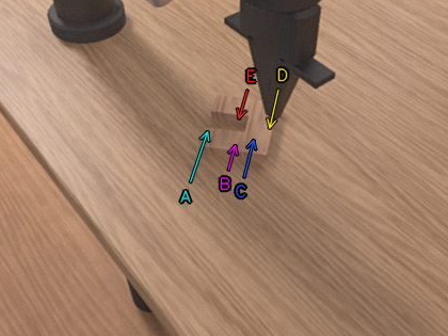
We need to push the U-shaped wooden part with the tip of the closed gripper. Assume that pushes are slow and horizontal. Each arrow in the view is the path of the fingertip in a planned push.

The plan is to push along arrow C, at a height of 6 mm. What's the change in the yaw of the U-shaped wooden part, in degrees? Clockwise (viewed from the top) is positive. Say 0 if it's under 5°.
-11
